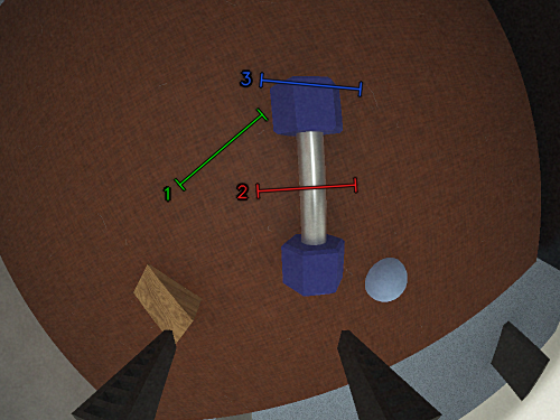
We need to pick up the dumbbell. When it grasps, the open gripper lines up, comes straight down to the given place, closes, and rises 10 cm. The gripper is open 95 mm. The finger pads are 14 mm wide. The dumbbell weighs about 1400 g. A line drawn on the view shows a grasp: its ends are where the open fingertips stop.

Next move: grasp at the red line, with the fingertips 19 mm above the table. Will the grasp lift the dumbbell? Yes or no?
Yes
